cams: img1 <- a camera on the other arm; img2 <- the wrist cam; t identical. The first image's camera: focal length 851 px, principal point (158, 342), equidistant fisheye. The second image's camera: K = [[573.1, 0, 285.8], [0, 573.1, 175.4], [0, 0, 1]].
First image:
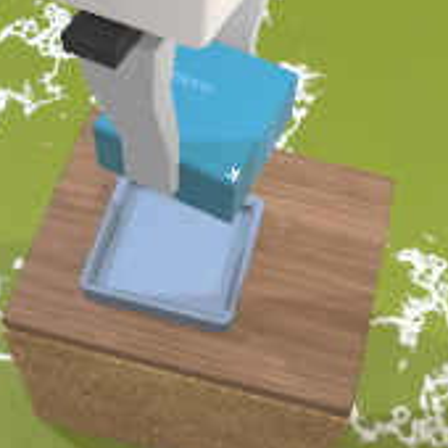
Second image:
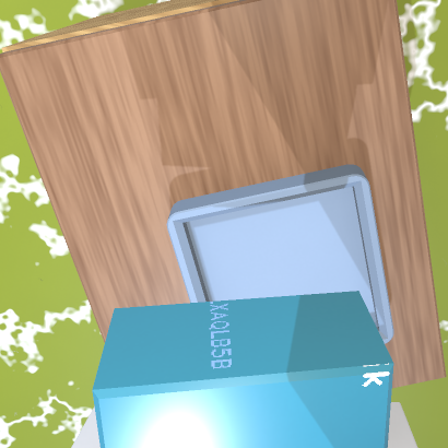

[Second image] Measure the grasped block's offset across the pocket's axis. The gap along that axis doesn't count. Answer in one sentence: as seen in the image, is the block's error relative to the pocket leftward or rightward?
Its error is leftward.
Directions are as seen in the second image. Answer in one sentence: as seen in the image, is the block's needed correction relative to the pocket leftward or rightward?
Its needed correction is rightward.
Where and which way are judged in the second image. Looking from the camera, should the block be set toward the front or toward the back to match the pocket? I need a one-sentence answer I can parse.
It should be set toward the back.
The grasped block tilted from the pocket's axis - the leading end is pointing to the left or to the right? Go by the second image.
Left
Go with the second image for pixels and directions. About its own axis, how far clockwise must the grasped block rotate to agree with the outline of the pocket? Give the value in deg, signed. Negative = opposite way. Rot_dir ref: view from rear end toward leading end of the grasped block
-12
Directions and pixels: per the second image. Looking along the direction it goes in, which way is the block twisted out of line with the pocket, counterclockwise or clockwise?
It's twisted 12° clockwise out of line.
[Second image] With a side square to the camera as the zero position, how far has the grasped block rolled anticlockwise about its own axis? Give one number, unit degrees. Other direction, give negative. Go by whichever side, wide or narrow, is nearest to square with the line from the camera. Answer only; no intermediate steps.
-3
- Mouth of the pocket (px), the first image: (174, 240)
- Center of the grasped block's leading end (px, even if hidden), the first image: (197, 141)
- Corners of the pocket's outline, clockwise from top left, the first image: (131, 174), (253, 203), (222, 313), (91, 279)
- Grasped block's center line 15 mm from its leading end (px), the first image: (197, 113)
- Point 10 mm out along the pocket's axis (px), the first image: (174, 225)
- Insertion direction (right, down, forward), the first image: [0.00, 0.41, 0.91]
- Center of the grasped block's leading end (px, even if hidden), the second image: (242, 395)
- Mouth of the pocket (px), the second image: (286, 282)
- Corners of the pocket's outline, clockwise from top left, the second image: (181, 225), (355, 188), (380, 334), (224, 367)
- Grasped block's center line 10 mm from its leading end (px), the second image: (246, 433)
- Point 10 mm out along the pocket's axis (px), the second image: (288, 302)
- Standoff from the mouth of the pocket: 45 mm
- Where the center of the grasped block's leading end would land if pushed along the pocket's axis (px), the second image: (244, 279)
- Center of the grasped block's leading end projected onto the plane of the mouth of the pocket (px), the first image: (192, 218)
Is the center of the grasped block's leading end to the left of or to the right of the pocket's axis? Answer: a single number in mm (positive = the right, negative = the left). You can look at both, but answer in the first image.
6
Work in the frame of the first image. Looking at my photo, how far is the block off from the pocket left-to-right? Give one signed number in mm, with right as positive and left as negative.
+6 mm
